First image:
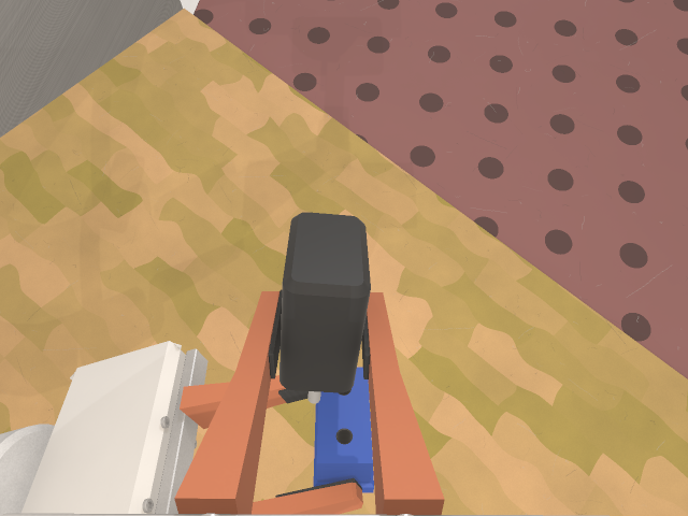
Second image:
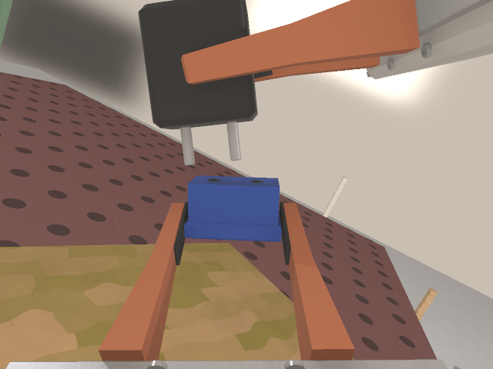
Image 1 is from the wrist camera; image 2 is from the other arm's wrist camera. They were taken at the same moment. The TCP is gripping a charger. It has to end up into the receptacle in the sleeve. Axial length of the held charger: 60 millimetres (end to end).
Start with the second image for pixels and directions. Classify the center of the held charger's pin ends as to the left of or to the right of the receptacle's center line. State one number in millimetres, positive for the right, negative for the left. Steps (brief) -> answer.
Leading end at [212, 162], receptacle at [235, 180]
Gap along the axis ≈ 9.3 mm
Pushed straight in, it lands at [212, 185]
Its miss has a component of 22.5 px to the left
Scale that way ≈ 2.34 px/mm
Offset = 22.5 / 2.34 = 9.6 mm
So: -9.6
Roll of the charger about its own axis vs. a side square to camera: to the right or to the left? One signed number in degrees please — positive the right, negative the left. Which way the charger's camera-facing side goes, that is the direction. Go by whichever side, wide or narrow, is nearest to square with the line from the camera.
-10
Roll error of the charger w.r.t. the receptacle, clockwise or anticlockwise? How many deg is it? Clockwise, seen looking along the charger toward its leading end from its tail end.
Clockwise, 1°
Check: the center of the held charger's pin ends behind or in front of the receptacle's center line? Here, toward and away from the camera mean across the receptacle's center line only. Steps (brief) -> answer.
The second image: leading end at [212, 162], receptacle at [235, 180]
The first image: leading end at [315, 377], receptacle at [344, 411]
Let g be the gap along the axis, d the offset away from the second image's camera, and s the offset to the right in the second image
s ≈ -9.6 mm
In the second image it looks 7.2 mm out along the axis: 0.98 g + 0.2 d + 0.01 s = 7.2
In the first image it looks -11.2 mm across the axis (right is positive): 0.99 d + 0.17 s = -11.2
Solving: g = 9.4 mm, d = -9.7 mm
So: In front
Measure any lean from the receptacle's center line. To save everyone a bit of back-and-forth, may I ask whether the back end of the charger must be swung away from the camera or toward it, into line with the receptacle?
Toward
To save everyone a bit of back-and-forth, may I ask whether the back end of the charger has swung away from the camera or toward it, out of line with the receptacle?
Away
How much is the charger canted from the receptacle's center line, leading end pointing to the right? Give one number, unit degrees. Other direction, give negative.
7
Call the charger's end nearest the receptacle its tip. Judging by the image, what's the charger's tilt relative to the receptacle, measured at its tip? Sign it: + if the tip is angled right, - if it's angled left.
7°
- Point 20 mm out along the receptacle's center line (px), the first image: [345, 382]
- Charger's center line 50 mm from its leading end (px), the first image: [325, 272]
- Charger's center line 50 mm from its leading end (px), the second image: [198, 35]
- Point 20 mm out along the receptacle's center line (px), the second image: [236, 135]
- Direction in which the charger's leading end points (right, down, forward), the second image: [0.10, 0.99, 0.12]
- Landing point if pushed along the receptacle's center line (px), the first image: [315, 391]
